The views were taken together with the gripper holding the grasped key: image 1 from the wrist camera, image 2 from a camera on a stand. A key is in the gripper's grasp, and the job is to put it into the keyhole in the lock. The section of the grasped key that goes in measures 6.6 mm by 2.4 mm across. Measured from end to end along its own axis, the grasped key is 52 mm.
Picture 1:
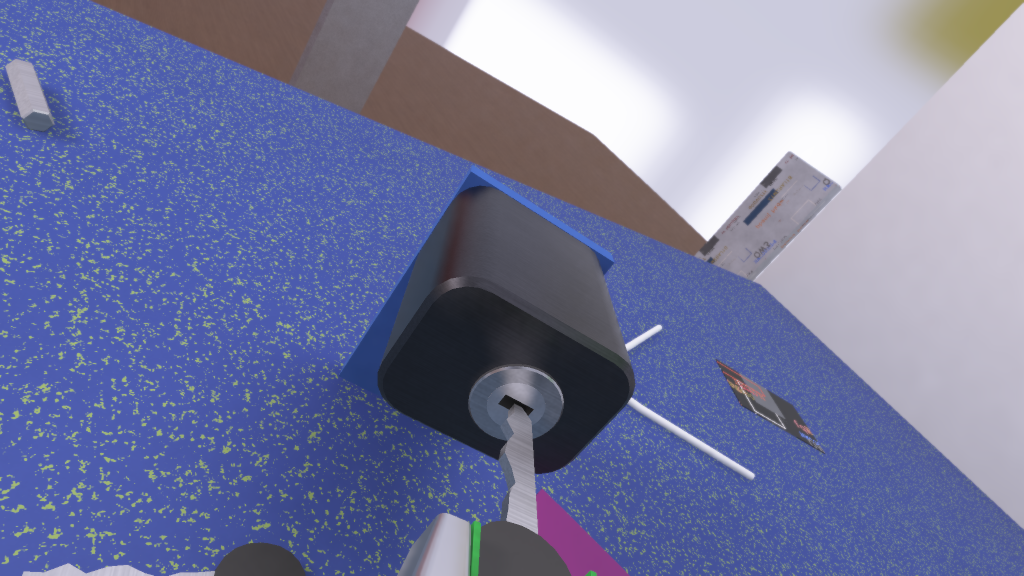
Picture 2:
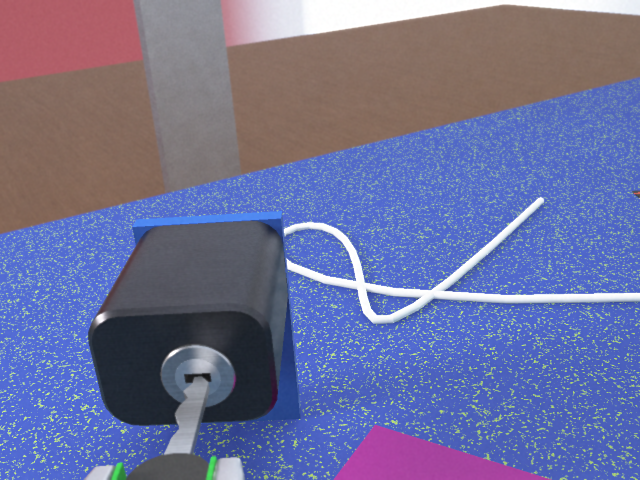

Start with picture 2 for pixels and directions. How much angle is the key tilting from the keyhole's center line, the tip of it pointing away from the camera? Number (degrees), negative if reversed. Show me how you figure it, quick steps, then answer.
If it were straight, the key would be seen about 37° from end-on
It's seen about 36° from end-on
Its back end leans 37 - 36 = 1° towards the camera, so its tip points away from the camera
Answer: 1

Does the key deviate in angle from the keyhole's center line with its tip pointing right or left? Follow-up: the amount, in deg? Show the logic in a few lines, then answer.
Tip at [198, 380]
30 mm back along its center line: [178, 453]
If it were straight, that would be at [178, 455]
The difference has a component of 0.5 px left
At about 4.25 px/mm, that's 0.5 / 4.25 = 0.1 mm
Its back end leans asin(0.1 / 30) = 0° that way
Answer: 0 deg
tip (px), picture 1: [515, 409]
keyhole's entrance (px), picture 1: [516, 406]
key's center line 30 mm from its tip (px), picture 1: [517, 523]
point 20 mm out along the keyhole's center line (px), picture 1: [516, 476]
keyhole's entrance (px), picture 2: [197, 378]
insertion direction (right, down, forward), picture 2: [0.01, -0.42, 0.91]
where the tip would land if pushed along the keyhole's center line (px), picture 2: [198, 380]
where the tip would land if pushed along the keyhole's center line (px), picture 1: [515, 408]

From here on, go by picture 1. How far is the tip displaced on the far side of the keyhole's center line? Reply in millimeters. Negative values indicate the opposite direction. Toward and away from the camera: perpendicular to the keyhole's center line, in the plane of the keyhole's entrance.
0.7
